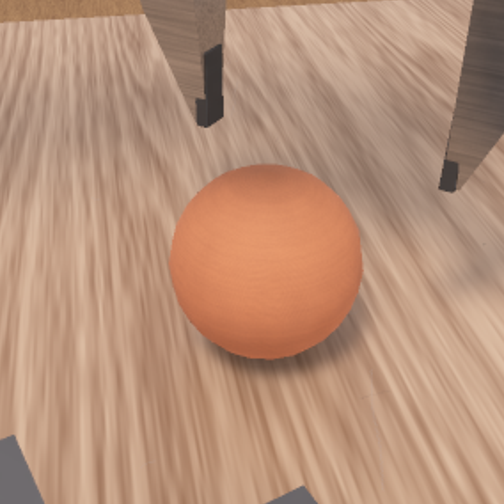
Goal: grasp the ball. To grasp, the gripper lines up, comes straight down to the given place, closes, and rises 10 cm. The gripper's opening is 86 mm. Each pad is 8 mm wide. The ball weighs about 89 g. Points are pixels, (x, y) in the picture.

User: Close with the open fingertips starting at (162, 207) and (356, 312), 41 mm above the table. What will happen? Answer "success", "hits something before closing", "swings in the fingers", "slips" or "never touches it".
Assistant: success
